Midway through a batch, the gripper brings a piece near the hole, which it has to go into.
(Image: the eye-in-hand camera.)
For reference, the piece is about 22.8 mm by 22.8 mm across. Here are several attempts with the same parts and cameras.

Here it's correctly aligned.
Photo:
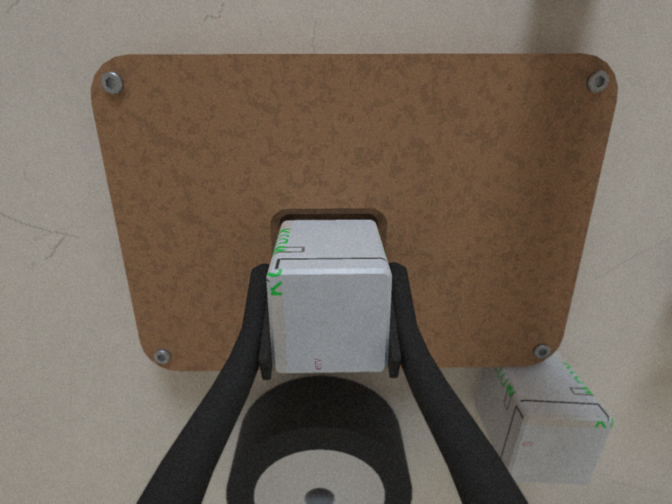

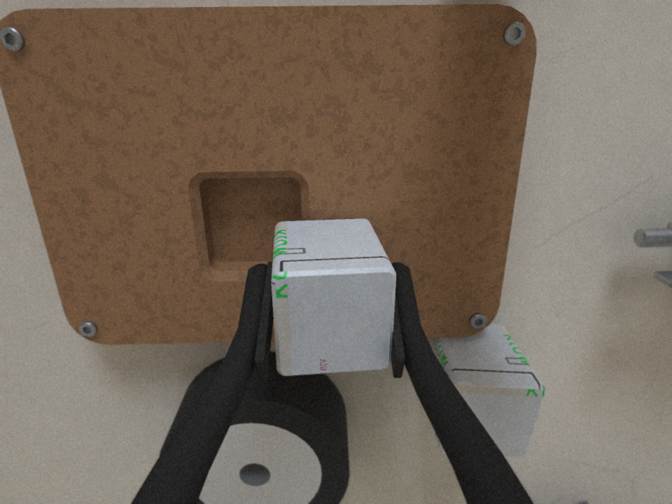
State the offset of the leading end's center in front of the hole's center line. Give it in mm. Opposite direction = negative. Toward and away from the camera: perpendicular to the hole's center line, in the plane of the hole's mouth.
-4
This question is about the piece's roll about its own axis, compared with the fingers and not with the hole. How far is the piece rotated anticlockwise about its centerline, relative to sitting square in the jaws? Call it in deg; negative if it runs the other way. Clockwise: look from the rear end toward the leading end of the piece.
0
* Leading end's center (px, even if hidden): [323, 262]
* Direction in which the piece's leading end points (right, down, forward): [-0.10, -0.39, 0.92]

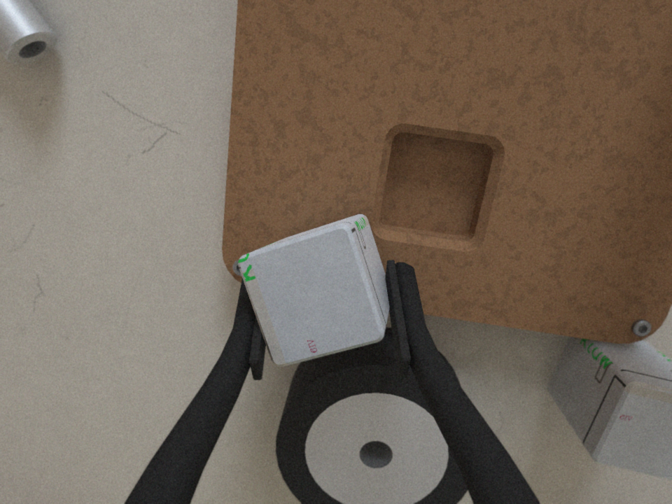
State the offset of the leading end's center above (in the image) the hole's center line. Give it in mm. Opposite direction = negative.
-20
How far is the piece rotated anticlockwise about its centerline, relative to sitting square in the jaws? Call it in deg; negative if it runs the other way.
18
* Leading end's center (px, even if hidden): [336, 269]
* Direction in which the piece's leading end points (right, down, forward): [0.17, -0.15, 0.97]

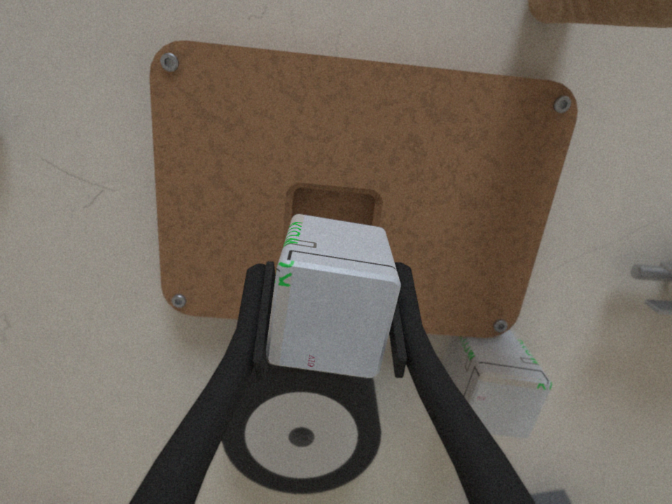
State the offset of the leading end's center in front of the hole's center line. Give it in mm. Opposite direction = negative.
0
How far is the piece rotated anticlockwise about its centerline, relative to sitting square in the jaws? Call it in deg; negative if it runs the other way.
-10
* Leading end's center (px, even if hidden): [332, 263]
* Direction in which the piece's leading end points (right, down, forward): [0.00, -0.38, 0.93]

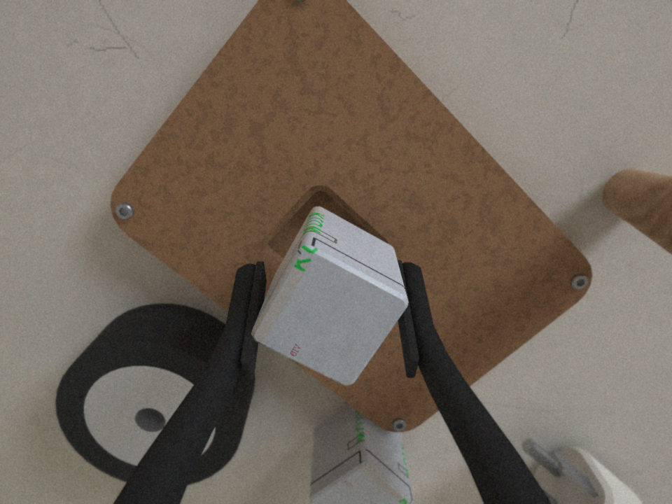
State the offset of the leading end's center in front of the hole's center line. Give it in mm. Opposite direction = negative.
1
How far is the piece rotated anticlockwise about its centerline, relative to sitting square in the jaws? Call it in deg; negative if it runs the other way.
-30
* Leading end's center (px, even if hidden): [333, 264]
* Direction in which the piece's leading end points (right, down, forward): [0.03, -0.34, 0.94]

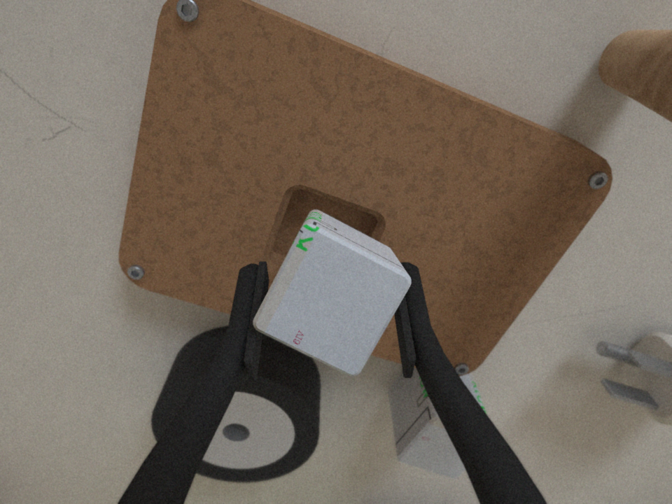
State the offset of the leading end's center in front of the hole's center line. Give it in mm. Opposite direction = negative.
-1
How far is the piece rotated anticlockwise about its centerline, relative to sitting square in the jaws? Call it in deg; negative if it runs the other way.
-28
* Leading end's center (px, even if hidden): [332, 268]
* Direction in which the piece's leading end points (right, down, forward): [-0.01, -0.19, 0.98]

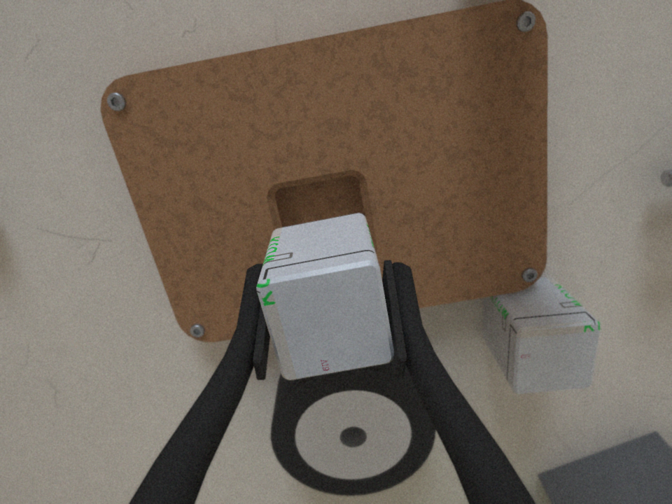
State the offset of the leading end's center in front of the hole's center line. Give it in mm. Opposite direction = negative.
-3
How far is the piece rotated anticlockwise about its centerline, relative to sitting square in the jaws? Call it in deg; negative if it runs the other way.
11
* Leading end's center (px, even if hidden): [326, 262]
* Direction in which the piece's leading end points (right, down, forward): [-0.03, -0.39, 0.92]

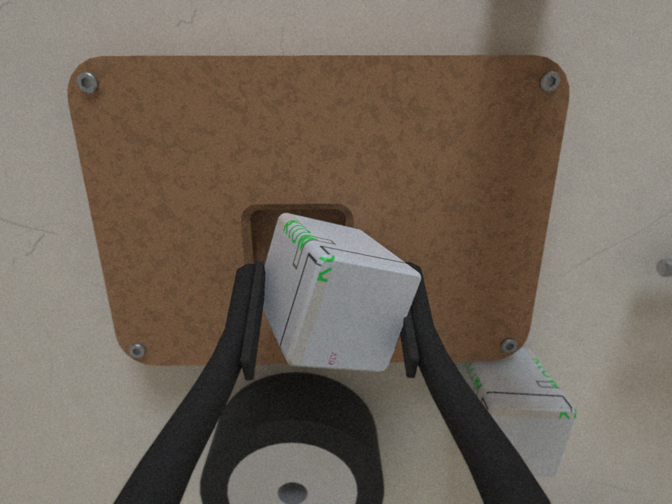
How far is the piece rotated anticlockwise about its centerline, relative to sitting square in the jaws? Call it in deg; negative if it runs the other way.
-19
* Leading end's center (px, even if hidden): [310, 264]
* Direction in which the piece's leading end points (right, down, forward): [-0.36, -0.34, 0.87]
